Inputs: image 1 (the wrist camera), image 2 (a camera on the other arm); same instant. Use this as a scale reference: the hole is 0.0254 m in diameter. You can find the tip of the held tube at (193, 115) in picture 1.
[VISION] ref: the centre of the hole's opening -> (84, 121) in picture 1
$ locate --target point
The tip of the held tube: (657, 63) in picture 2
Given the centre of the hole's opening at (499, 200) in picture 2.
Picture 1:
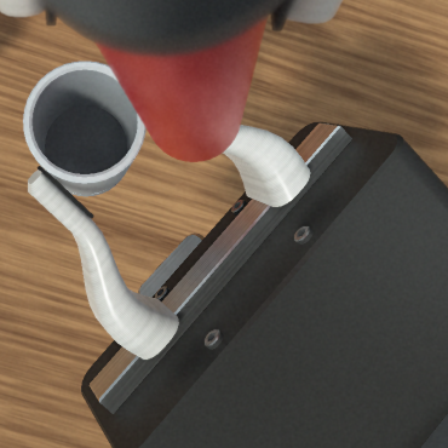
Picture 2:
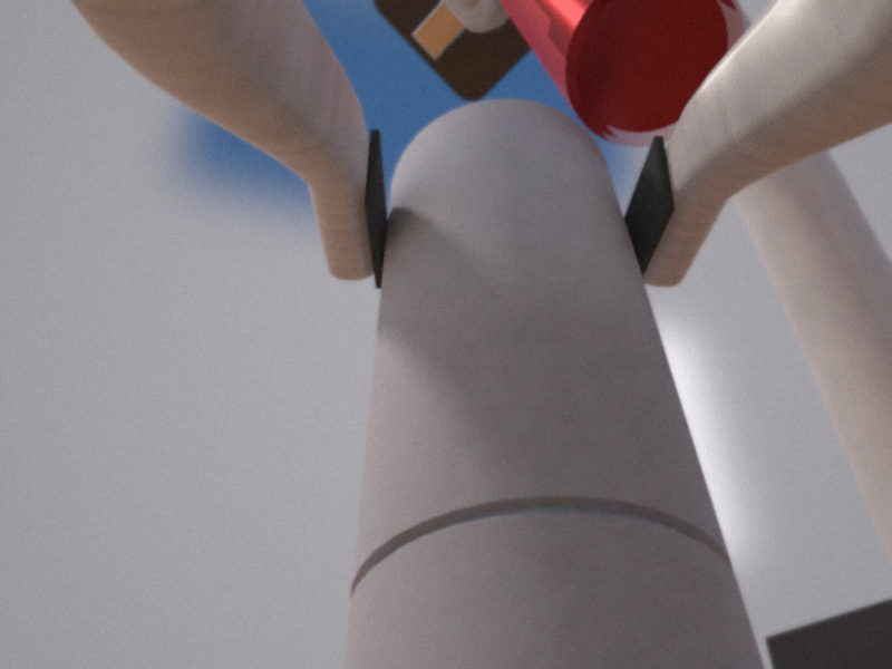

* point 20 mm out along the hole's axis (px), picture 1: (84, 108)
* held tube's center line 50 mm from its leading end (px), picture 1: (186, 72)
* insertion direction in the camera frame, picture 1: [0.01, 0.17, 0.99]
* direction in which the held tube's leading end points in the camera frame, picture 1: [0.16, 0.17, 0.97]
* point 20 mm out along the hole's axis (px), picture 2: (492, 130)
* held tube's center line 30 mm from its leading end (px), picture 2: (593, 5)
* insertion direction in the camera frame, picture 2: [0.00, 0.68, -0.73]
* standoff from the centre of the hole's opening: 2.7 mm
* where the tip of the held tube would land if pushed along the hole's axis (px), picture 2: (662, 72)
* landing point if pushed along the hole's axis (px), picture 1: (191, 117)
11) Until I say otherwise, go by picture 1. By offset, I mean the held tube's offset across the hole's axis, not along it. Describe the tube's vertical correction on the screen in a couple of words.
Move it down
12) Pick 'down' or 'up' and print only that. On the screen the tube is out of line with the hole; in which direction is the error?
up
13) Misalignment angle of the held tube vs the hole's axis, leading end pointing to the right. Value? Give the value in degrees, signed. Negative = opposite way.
9
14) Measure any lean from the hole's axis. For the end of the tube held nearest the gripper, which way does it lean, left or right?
left
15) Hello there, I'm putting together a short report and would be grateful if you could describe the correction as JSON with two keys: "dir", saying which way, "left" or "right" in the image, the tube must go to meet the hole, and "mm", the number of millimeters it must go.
{"dir": "left", "mm": 25.7}
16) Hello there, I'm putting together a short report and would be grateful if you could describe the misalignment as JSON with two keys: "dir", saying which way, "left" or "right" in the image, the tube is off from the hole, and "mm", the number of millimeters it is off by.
{"dir": "right", "mm": 25.7}
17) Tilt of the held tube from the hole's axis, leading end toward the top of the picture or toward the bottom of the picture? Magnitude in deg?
down, 1°
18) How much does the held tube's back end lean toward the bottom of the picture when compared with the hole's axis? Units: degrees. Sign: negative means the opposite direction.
-1
